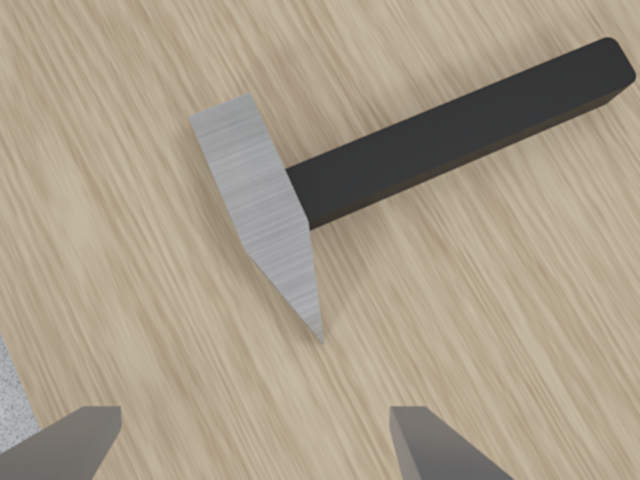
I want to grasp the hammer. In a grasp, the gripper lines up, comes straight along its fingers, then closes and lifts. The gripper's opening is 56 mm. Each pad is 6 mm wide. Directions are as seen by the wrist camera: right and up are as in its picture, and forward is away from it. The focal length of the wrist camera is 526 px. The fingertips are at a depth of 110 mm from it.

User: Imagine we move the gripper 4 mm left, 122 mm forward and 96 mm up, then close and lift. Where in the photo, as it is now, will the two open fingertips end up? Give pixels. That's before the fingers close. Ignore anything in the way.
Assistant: [216, 106] and [343, 108]

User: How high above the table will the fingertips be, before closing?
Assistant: 27 mm

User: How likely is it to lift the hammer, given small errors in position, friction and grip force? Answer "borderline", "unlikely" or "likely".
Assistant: unlikely

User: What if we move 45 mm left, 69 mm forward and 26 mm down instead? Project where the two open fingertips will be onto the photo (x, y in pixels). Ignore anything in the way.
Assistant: [64, 425] and [230, 425]

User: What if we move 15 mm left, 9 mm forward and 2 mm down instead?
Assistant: [68, 411] and [317, 411]

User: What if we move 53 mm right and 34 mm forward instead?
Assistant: [361, 374] and [564, 374]

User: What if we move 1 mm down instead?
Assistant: [121, 419] and [389, 419]
